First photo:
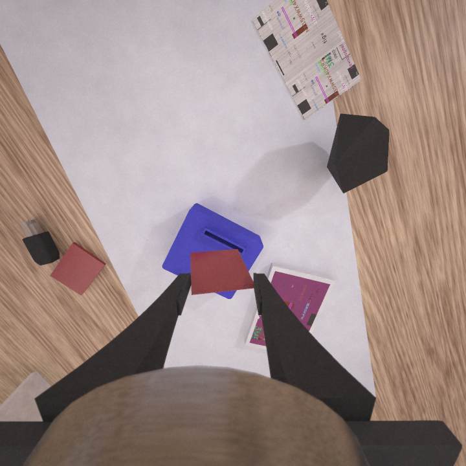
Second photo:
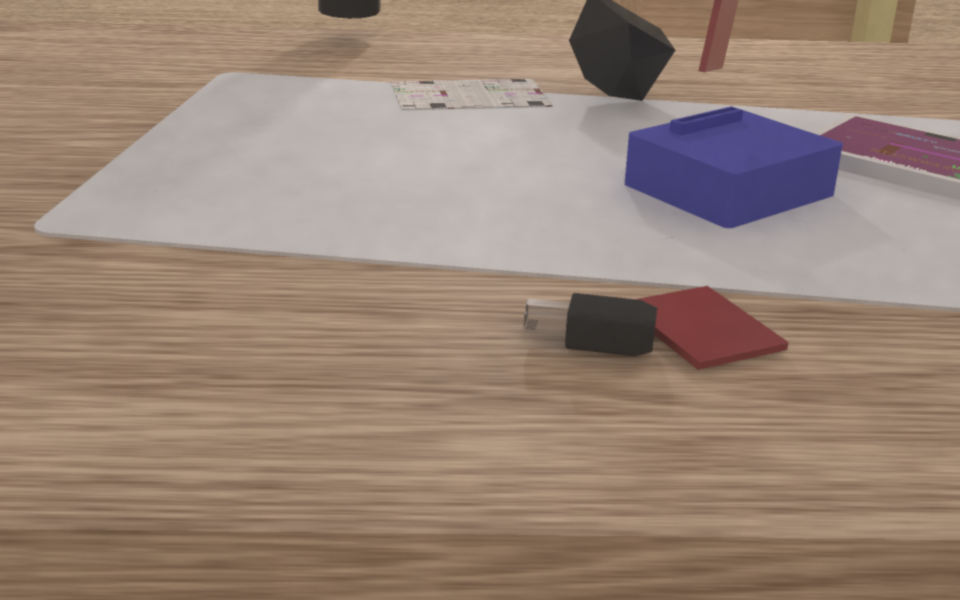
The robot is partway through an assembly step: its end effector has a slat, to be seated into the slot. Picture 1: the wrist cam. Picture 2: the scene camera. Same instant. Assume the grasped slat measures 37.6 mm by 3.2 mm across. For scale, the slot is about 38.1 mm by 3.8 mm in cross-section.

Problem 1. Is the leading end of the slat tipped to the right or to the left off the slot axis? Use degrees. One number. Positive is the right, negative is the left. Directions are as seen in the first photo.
-11
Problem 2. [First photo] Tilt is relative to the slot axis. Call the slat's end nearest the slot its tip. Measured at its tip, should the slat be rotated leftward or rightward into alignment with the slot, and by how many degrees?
Rightward, 11°
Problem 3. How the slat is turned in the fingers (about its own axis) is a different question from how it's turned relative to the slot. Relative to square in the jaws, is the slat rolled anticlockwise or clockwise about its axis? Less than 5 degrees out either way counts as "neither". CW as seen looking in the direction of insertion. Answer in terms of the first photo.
neither
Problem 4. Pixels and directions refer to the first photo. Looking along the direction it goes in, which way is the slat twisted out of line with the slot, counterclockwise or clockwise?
It's twisted 28° counterclockwise out of line.
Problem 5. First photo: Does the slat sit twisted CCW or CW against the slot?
It sits twisted 28° CCW.
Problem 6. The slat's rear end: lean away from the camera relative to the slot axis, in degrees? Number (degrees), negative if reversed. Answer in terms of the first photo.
3
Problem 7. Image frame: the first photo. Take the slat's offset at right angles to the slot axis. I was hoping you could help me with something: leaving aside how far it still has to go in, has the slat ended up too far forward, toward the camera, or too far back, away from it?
back
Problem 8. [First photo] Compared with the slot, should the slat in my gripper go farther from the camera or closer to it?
It should go closer to the camera.
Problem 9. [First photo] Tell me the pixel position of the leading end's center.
(214, 252)
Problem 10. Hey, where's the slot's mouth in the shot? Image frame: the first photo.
(224, 242)
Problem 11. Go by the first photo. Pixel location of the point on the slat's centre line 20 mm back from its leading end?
(217, 265)
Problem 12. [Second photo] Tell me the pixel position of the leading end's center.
(710, 69)
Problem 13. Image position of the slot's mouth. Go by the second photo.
(707, 114)
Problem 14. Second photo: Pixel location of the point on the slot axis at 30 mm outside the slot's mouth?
(715, 51)
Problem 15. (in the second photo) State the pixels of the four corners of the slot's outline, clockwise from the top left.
(676, 120), (731, 107), (737, 109), (682, 122)
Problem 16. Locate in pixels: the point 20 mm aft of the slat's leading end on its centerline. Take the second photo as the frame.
(720, 25)
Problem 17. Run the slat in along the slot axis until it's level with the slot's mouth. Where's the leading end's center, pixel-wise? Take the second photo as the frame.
(704, 118)
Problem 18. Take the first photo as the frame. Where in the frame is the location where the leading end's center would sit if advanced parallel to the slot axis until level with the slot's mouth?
(216, 242)
